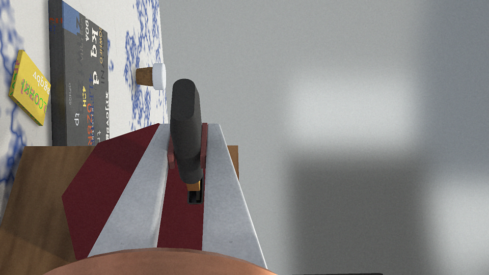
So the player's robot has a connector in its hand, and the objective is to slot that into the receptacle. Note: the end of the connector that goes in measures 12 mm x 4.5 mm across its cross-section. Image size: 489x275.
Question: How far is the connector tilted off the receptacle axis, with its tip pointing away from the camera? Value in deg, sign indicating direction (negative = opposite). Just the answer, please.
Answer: 0

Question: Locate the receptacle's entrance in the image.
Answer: [195, 188]

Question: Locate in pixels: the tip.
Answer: [194, 176]

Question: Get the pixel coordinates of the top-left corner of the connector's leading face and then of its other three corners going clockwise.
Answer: [188, 162], [200, 162], [199, 191], [187, 191]

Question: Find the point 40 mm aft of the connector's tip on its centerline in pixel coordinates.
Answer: [185, 114]

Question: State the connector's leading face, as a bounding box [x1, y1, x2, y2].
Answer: [187, 162, 200, 191]

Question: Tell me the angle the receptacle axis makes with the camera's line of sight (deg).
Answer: 25°

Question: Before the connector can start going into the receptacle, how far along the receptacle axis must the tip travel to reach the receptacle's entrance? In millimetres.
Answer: 10 mm

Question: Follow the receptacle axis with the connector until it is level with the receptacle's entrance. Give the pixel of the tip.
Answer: [195, 188]

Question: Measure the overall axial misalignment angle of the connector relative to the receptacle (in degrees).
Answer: 0°
